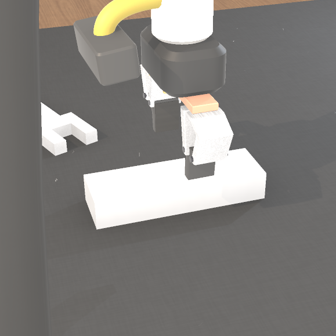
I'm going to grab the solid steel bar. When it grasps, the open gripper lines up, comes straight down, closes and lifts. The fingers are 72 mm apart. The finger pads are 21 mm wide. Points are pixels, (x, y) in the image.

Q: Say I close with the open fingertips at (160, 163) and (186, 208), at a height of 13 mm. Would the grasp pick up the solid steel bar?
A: Yes.
